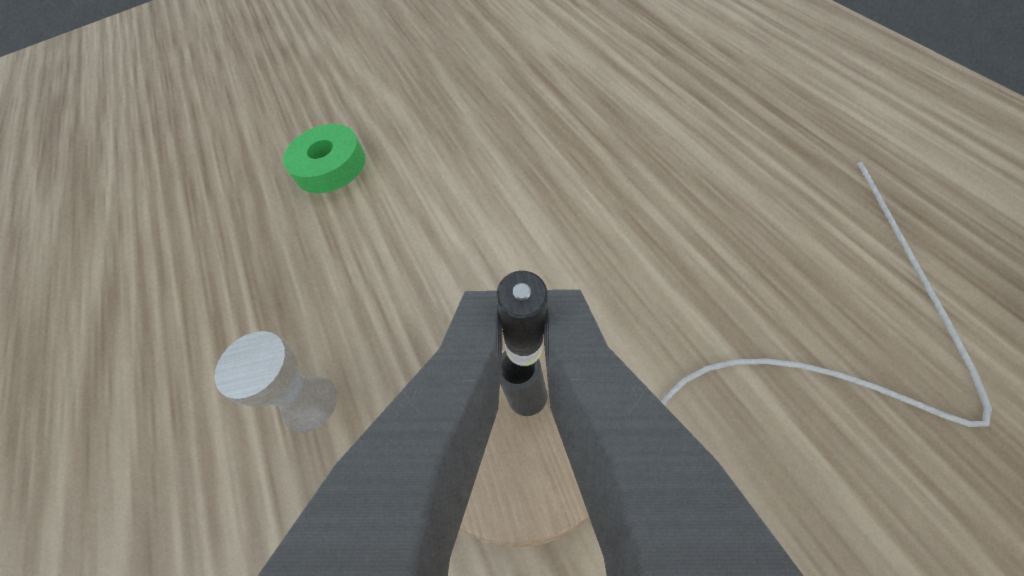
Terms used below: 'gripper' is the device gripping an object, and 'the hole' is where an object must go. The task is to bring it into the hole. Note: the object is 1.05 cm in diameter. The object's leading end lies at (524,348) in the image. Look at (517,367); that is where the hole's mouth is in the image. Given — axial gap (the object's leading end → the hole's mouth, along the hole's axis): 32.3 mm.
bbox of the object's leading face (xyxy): [506, 331, 541, 365]
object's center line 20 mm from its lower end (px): (523,327)
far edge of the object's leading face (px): (519,331)
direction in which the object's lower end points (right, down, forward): [0.03, 0.38, 0.93]
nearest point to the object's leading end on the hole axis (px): (503,325)
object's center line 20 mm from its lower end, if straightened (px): (514,314)
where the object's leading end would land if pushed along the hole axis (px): (535,387)

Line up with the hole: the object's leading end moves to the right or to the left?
left

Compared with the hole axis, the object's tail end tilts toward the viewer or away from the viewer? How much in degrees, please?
11.6° toward

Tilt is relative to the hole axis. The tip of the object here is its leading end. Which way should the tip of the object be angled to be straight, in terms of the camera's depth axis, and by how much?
Toward the camera, 11.6°

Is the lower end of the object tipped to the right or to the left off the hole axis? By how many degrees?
3.0° left

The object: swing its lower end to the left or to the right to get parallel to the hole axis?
right

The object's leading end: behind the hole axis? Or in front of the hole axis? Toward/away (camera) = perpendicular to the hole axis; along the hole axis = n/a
in front

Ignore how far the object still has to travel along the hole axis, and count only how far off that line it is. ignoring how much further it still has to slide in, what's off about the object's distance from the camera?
it's too close
